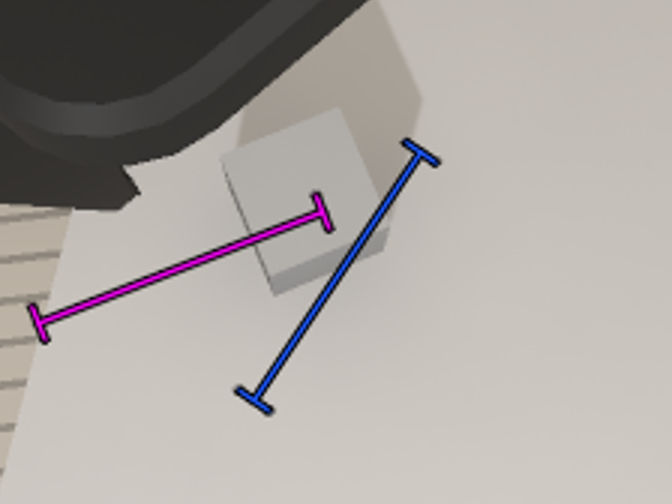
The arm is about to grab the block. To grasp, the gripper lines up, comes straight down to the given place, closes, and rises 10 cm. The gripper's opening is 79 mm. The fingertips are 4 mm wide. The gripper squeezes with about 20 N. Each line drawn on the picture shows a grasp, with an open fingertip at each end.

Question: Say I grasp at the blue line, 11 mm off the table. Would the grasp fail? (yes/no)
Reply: yes
